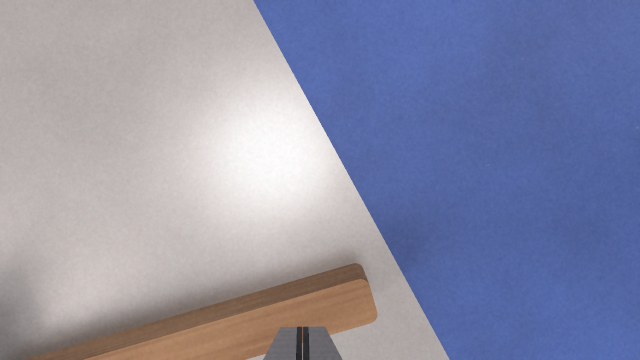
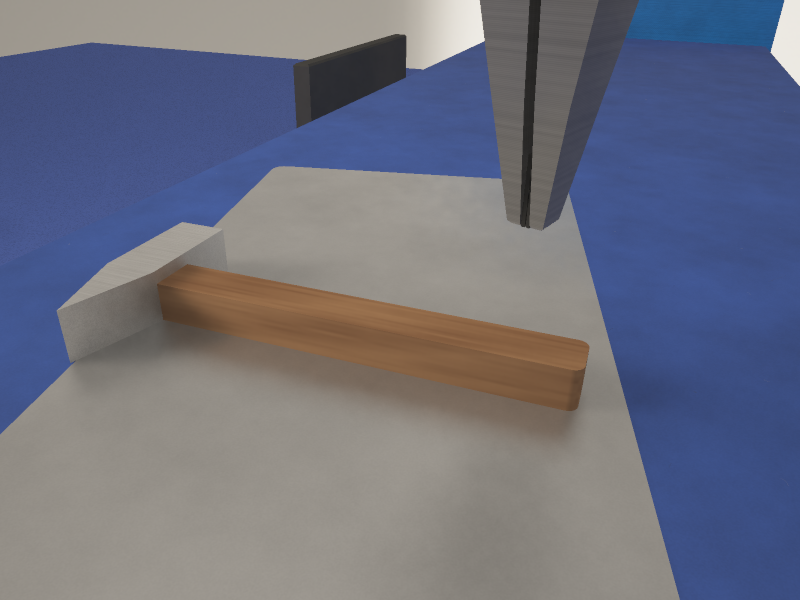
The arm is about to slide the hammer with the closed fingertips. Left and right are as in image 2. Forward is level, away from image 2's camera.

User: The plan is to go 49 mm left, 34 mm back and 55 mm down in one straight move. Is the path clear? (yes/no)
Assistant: yes
